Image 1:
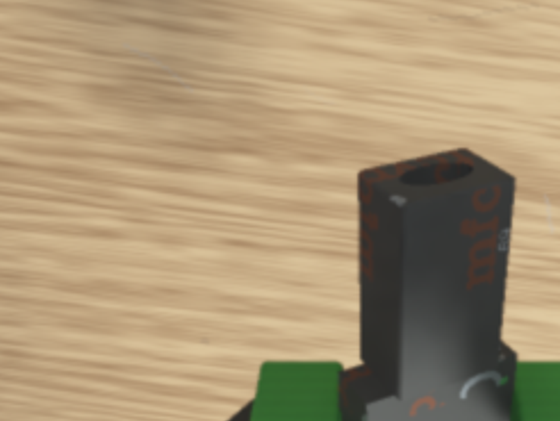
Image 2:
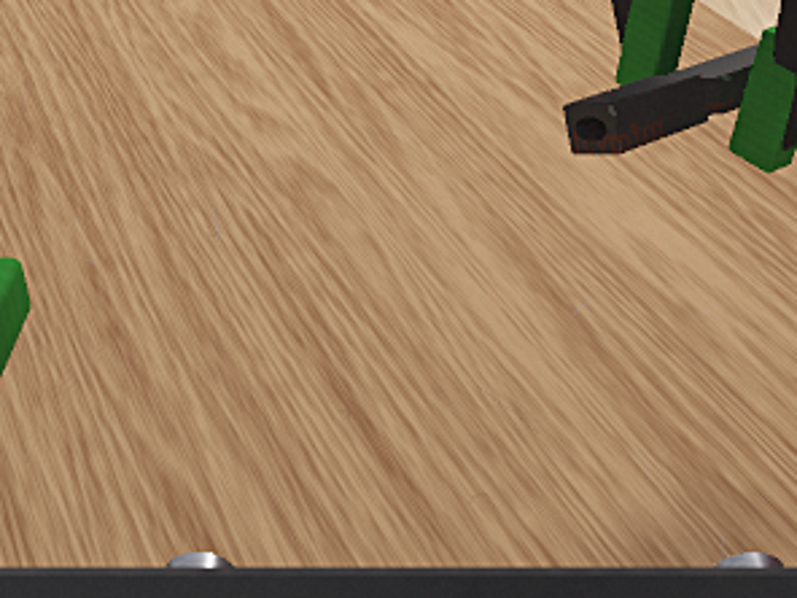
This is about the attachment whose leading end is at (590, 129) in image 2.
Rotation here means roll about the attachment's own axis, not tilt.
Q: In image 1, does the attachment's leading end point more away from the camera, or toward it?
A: toward
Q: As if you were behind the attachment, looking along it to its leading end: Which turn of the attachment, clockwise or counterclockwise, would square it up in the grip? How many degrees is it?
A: counterclockwise, 29°
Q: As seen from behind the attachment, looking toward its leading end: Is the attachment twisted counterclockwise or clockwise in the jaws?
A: clockwise
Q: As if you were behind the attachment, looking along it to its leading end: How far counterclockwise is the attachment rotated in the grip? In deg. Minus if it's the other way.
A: -29
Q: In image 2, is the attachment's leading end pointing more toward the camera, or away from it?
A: toward
